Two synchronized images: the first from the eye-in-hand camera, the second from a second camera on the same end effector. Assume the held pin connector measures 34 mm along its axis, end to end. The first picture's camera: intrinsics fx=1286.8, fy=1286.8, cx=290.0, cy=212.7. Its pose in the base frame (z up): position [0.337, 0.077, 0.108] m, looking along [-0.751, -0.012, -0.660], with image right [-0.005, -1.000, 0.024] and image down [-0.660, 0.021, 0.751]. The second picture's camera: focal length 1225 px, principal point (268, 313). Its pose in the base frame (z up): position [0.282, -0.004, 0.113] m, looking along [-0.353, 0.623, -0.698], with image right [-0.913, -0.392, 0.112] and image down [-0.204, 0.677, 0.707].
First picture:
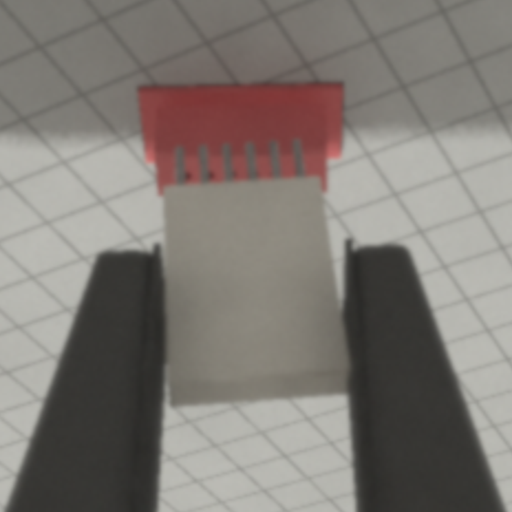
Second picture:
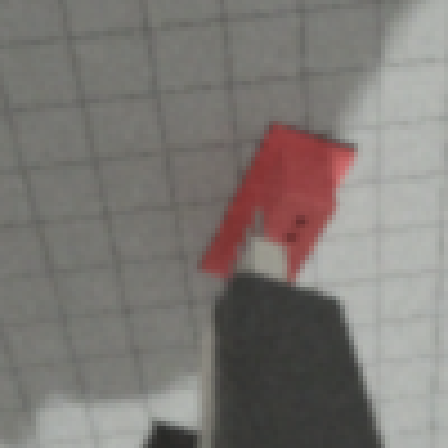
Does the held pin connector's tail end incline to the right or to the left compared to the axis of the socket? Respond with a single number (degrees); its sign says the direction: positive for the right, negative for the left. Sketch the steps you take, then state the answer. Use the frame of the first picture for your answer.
Tip at (238, 146)
30 mm back along its center line: (256, 356)
If it were straight, that would be at (236, 358)
The difference has a component of 20.8 px to the right
At about 10.9 px/mm, that's 20.8 / 10.9 = 1.9 mm
Its tail end leans asin(1.9 / 30) = 4° that way, so its tip points to the left
Answer: +4
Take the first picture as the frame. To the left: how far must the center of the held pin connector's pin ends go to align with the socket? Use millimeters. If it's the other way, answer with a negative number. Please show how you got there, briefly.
Tip at (238, 146), socket at (241, 175)
Gap along the axis ≈ 0.6 mm
Pushed straight in, it lands at (238, 142)
Its miss has a component of 4.0 px to the left
Scale that way ≈ 9.07 px/mm
Offset = 4.0 / 9.07 = 0.4 mm
Answer: -0.4
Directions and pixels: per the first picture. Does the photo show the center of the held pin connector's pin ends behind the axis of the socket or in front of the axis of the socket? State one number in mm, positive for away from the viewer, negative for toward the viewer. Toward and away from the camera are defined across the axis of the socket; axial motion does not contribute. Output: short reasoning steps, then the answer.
The first picture: tip at (238, 146), socket at (241, 175)
The second picture: tip at (238, 255), socket at (277, 261)
Let g be the gap along the axis, d the offset away from the first picture's camera, and s the offset to the right in the first picture
s ≈ -0.4 mm
In the first picture it looks -3.2 mm out along the axis: 0.67 g + 0.75 d = -3.2
In the second picture it looks -4.4 mm across the axis (right is positive): 0.88 d + 0.47 s = -4.4
Solving: g = 0.6 mm, d = -4.8 mm
Answer: -4.8
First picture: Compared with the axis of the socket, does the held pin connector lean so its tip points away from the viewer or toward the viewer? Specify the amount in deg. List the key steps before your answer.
If it were straight, the held pin connector would be seen about 40° from end-on
It's seen about 40° from end-on
Its tail end leans 40 - 40 = 0°
Answer: 0 deg
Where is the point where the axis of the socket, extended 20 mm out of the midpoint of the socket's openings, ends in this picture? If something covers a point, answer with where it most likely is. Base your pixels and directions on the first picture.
(241, 308)
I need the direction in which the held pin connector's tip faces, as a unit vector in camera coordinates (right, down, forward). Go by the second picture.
[-0.05, -0.64, 0.77]
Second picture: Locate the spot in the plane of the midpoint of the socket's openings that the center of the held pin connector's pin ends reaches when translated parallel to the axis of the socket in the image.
(238, 251)
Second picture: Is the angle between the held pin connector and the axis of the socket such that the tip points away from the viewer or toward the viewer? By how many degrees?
3 deg away
